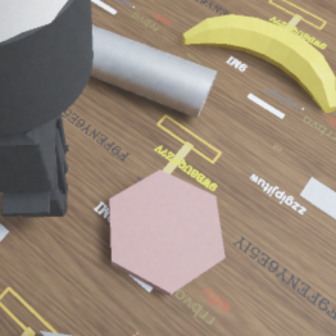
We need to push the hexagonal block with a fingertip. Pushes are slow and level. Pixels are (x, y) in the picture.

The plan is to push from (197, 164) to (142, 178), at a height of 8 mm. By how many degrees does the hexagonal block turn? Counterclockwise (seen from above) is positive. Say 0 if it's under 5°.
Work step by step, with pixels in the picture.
In the picture, it goes mostly left.
The center of mass is at (164, 230).
The push's line passes above the center of mass.
Pushing left, above the center of mass, turns it counterclockwise.
Answer: 26
